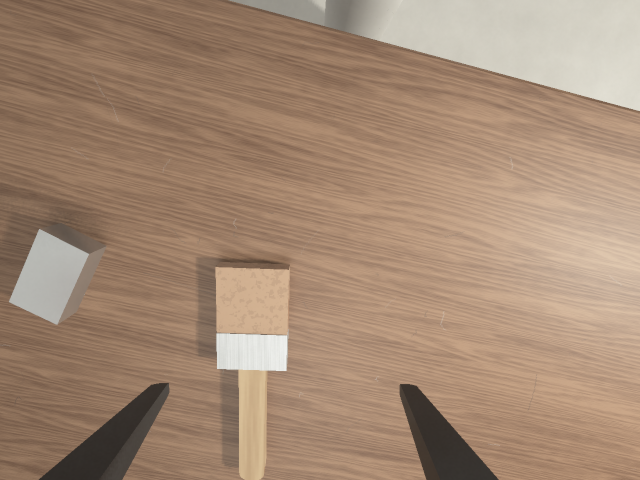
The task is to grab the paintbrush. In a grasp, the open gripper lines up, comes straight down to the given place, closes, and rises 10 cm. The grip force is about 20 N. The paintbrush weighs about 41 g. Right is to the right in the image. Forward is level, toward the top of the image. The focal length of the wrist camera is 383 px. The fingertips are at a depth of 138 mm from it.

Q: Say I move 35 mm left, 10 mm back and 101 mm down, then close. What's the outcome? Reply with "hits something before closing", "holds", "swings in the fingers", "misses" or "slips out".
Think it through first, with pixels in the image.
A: Open fingertips: (174, 304) and (308, 305)
Their height above the table: 21 mm
Way in: clear.
Between the pads: nothing. They close 9 mm short of it.
Answer: misses
